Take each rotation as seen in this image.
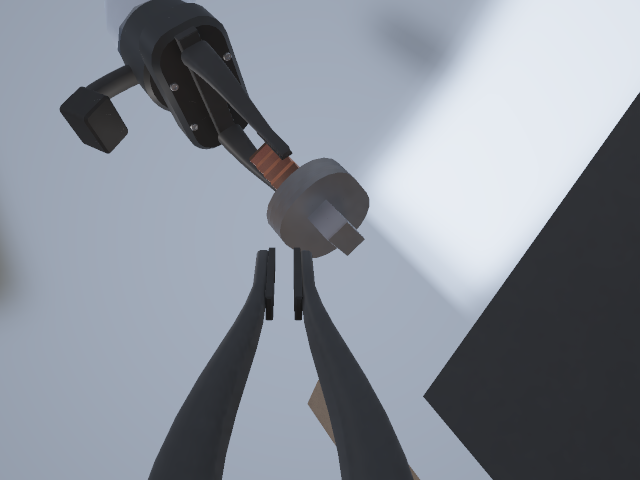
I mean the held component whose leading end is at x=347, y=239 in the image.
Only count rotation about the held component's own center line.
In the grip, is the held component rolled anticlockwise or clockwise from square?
anticlockwise
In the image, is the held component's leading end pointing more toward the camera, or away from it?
toward
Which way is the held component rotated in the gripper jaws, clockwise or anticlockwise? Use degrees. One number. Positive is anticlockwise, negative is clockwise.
19
